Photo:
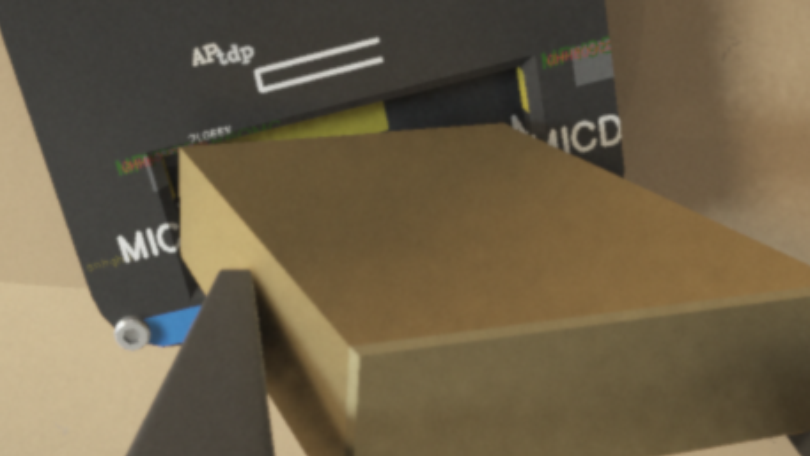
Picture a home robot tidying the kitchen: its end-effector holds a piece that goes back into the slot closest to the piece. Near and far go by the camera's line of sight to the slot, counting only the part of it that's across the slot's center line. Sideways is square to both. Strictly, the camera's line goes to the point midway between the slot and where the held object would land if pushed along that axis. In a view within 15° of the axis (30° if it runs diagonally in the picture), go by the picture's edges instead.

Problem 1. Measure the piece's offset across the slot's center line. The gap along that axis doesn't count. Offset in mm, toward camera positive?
3.4 mm

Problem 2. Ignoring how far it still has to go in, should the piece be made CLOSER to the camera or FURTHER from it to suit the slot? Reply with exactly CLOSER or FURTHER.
FURTHER

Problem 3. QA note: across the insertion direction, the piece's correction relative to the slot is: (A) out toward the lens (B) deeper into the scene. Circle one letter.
B

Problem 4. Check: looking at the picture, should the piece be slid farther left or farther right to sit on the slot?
Farther right

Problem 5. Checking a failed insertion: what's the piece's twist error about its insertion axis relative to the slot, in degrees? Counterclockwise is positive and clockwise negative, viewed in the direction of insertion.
-15°

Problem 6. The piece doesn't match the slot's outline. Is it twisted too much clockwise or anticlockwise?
clockwise

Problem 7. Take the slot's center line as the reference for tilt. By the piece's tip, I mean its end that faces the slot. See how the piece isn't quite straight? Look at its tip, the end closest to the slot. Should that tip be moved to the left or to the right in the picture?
Right

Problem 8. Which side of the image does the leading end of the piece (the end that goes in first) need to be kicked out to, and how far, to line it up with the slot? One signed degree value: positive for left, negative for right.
-14°

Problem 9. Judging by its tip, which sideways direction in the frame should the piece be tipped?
Right
